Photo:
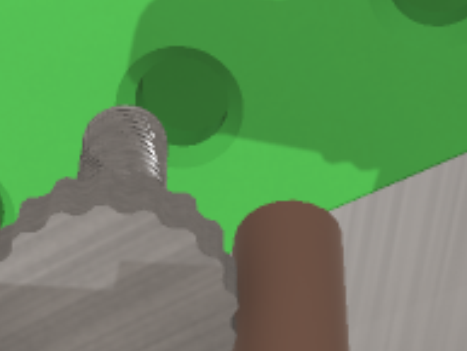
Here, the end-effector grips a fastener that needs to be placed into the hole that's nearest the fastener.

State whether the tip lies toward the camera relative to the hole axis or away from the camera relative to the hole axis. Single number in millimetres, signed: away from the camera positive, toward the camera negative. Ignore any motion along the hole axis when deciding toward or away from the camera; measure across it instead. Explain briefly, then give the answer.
Tip at (125, 143), hole at (178, 108)
Gap along the axis ≈ 7.7 mm
Pushed straight in, it lands at (137, 118)
Its miss has a component of 26.3 px away from the camera
Scale that way ≈ 8.0 px/mm
Offset = 26.3 / 8.0 = 3.3 mm
So: +3.3
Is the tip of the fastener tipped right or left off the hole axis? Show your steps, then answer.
Tip at (125, 143)
30 mm back along its center line: (113, 261)
If it were straight, that would be at (68, 260)
The difference has a component of 41.0 px right
At about 10.1 px/mm, that's 41.0 / 10.1 = 4.1 mm
Its tail end leans asin(4.1 / 30) = 8° that way, so its tip points left
So: left
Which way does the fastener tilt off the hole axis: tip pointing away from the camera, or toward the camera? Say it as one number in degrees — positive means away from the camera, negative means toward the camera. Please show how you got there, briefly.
Tip at (125, 143)
30 mm back along its center line: (113, 261)
If it were straight, that would be at (68, 260)
The difference has a component of 15.6 px toward the camera
At about 8.89 px/mm, that's 15.6 / 8.89 = 1.8 mm
Its tail end leans asin(1.8 / 30) = 3° that way, so its tip points away from the camera
So: +3
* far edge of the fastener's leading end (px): (109, 179)
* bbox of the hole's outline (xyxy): [132, 63, 226, 152]
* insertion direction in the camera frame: [0.28, -0.53, 0.80]
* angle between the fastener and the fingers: 14°
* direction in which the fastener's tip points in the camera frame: [0.13, -0.53, 0.84]
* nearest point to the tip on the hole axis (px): (167, 133)
